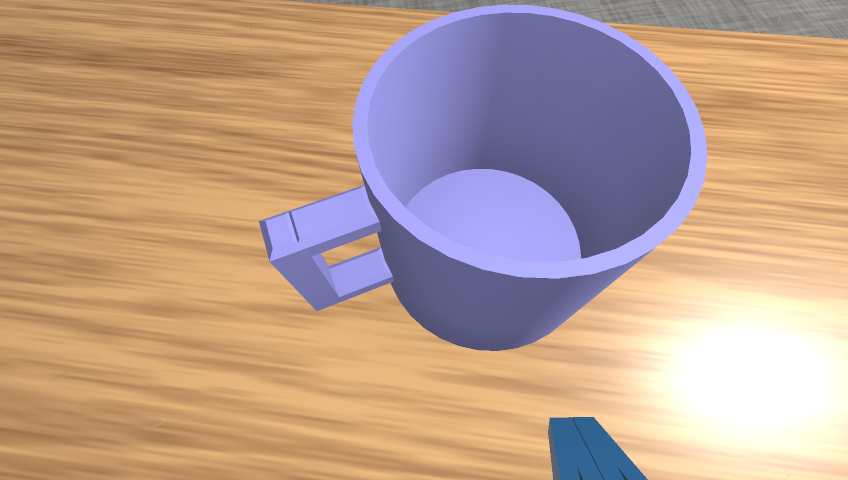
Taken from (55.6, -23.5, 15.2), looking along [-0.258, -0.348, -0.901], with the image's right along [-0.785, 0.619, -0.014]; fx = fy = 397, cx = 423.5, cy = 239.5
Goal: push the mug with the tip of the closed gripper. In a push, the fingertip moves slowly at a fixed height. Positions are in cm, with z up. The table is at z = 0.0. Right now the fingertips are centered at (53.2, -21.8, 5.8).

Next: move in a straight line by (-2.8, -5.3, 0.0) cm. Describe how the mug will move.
It slides along with almost no turn.

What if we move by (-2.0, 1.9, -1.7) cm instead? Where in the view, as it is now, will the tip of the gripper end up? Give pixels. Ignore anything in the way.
(663, 437)

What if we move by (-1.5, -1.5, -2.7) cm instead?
(539, 348)

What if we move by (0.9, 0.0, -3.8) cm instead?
(507, 448)

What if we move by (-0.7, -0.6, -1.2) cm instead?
(557, 384)
